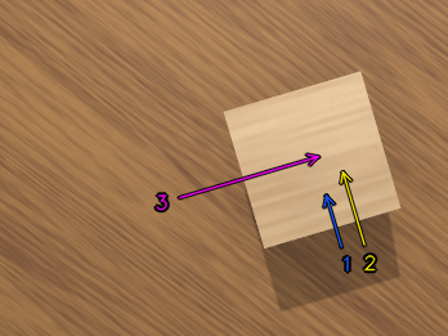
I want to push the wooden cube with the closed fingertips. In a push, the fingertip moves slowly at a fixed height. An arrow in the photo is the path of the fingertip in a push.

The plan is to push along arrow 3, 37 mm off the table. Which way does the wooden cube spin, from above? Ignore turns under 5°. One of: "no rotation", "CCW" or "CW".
no rotation
